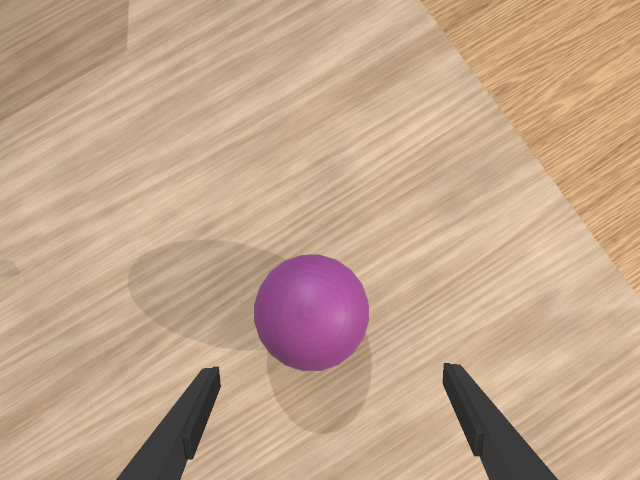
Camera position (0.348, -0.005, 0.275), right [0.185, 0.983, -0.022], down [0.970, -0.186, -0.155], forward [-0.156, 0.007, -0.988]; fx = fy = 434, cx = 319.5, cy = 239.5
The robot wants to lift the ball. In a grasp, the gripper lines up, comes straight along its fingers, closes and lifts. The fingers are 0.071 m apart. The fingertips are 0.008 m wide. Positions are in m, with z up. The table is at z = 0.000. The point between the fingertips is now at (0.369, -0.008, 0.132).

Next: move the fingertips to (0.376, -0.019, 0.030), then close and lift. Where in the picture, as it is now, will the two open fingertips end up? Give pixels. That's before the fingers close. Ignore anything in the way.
(249, 364) and (379, 362)

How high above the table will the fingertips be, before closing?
0.030 m

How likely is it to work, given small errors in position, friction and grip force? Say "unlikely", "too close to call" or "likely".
unlikely
